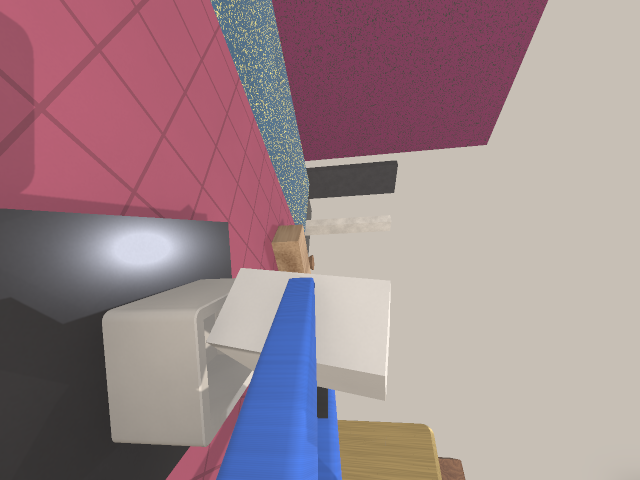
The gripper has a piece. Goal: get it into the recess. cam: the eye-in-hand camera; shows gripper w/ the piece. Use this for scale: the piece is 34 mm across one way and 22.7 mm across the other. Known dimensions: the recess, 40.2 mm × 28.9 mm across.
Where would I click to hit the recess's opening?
x=240, y=341

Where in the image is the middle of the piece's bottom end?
x=249, y=324

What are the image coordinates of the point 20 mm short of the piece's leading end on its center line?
x=305, y=333

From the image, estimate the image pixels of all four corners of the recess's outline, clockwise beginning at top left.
x=203, y=319, x=259, y=285, x=263, y=354, x=211, y=429

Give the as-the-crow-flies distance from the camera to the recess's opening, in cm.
9.6 cm

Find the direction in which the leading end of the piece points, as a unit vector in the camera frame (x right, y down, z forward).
[-0.96, -0.04, 0.29]

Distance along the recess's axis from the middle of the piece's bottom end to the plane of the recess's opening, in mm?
3.4 mm

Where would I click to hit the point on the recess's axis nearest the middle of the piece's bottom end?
x=250, y=341

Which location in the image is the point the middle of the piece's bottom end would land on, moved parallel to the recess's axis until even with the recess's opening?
x=239, y=324

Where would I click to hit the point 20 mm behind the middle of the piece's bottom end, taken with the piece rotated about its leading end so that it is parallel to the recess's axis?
x=308, y=323

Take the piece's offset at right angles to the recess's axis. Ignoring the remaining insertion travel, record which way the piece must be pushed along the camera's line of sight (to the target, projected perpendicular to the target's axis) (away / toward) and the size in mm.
Away, 2.3 mm

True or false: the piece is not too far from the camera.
True

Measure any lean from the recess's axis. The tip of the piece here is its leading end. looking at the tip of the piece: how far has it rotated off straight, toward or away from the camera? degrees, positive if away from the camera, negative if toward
+7°

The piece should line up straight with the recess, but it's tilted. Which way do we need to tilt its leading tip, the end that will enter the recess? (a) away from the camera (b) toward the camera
b

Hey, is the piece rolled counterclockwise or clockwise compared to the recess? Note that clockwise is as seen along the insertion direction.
clockwise

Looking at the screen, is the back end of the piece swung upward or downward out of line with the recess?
downward

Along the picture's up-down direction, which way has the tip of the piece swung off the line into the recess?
Upward

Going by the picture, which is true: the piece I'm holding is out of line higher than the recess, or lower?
higher

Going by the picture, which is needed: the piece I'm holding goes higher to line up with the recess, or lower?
lower

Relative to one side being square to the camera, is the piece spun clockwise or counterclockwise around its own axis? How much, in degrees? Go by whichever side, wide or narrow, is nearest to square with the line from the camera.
17° clockwise
